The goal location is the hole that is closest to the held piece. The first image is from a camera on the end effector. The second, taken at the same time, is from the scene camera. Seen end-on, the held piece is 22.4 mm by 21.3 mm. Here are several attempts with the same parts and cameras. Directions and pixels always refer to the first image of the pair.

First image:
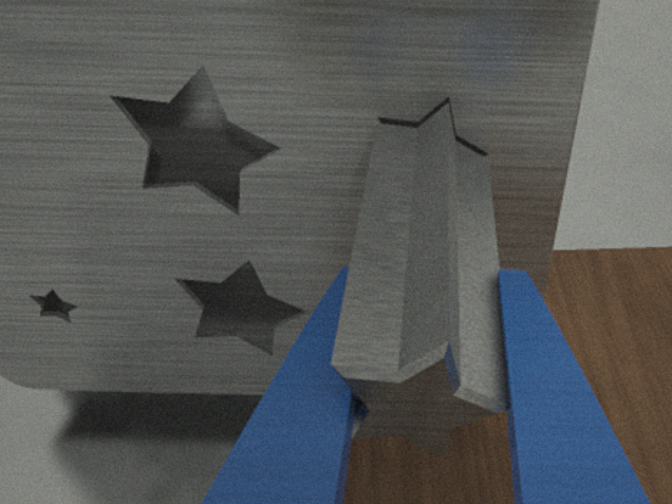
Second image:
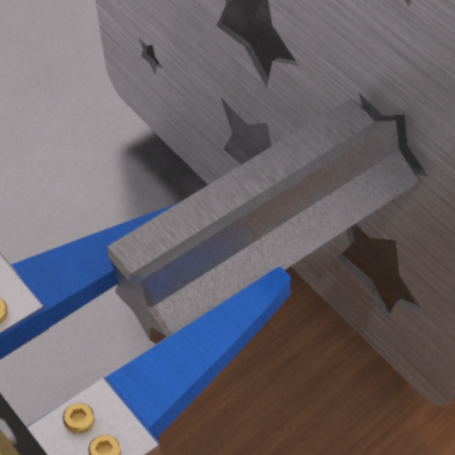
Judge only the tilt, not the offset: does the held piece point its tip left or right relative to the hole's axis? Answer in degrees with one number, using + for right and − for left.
0.0
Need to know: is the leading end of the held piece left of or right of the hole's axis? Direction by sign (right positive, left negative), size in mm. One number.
0.0

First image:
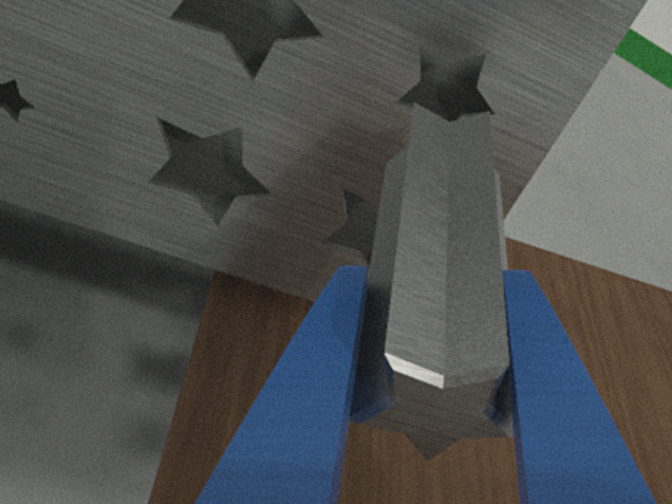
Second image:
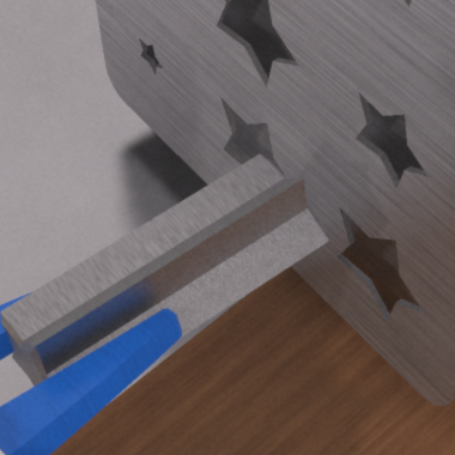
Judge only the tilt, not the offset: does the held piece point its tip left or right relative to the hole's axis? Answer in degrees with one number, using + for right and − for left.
-0.1
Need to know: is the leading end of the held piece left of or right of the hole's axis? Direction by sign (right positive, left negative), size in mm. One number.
0.0

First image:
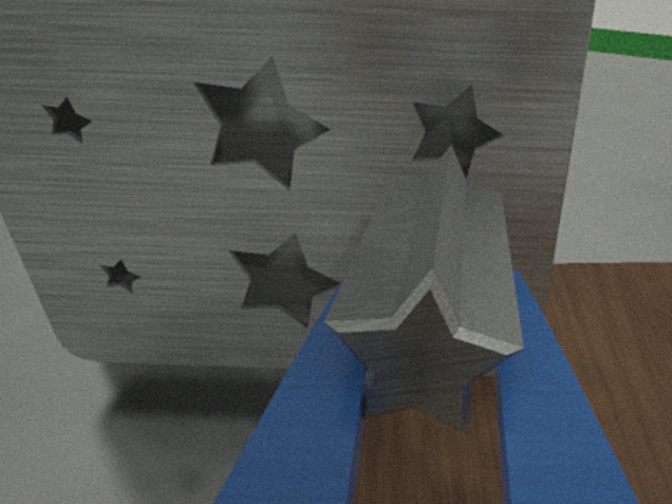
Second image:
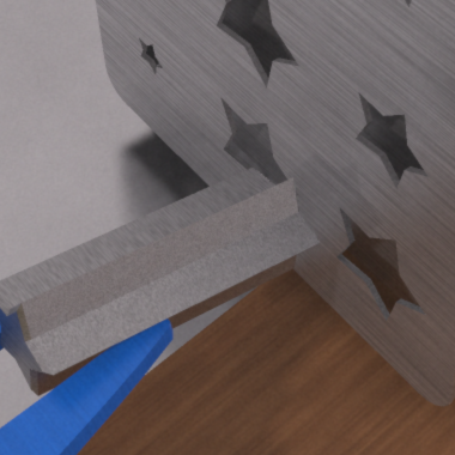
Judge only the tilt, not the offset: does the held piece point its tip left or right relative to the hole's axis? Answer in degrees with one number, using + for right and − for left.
+1.6
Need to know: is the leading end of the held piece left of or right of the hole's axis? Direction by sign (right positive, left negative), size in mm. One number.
-1.6

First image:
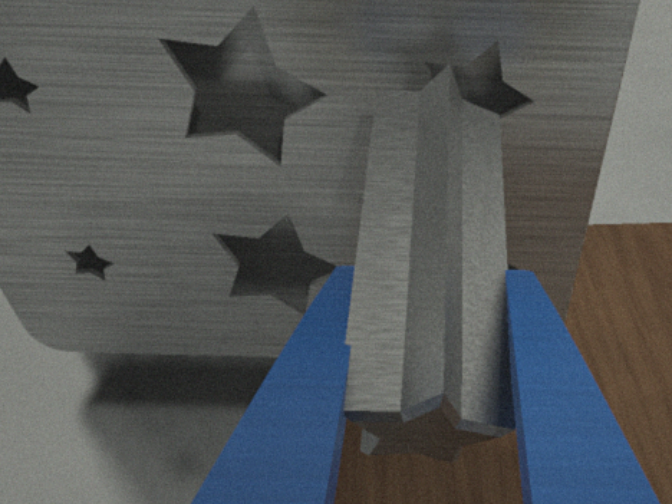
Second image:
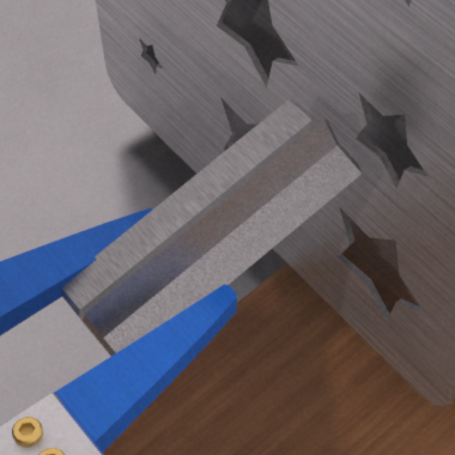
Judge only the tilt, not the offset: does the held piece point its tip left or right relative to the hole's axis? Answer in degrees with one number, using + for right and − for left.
+1.2
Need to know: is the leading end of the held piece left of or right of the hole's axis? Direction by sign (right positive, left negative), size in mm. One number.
-7.4

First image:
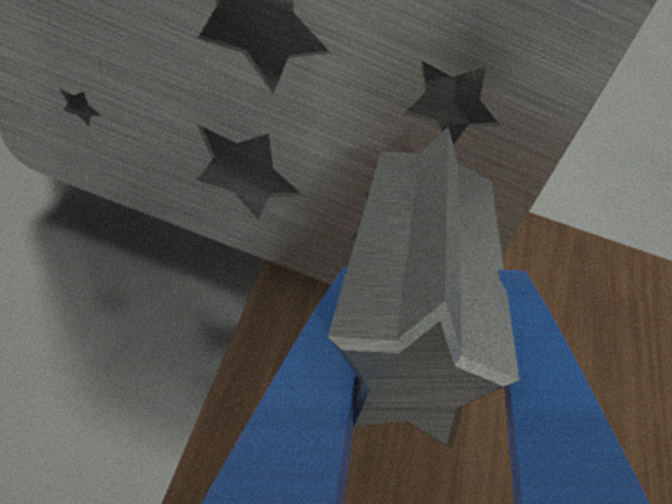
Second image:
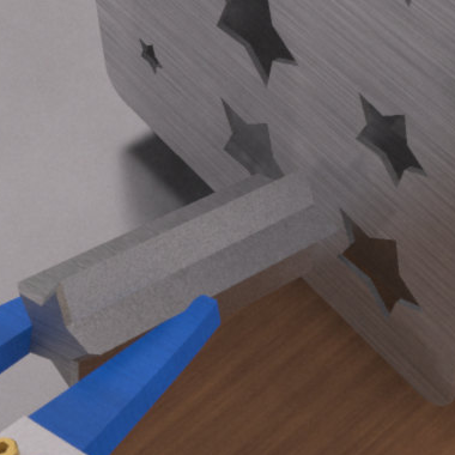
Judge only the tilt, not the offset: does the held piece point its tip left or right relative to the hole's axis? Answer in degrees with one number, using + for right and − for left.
-5.8
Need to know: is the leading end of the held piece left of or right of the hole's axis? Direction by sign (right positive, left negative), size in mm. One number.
+1.7

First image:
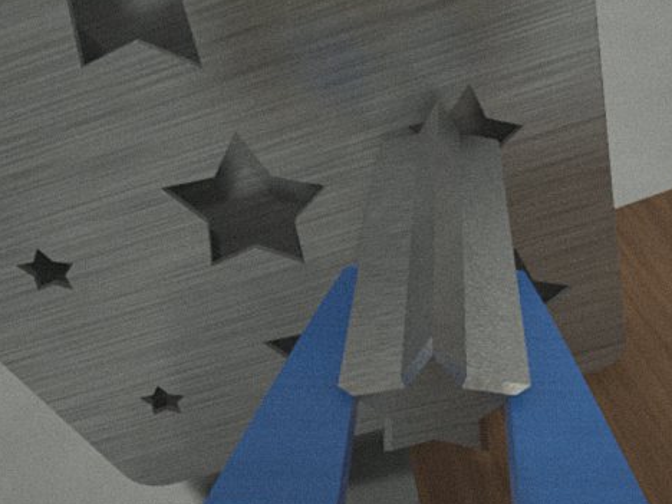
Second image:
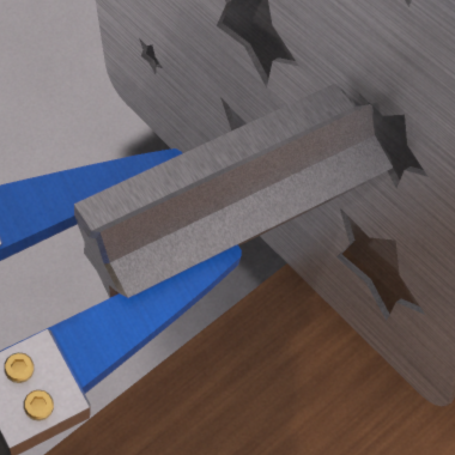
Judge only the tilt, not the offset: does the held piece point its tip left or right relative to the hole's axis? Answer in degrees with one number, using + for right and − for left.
+7.4
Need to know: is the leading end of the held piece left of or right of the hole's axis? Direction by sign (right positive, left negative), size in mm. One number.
-5.3
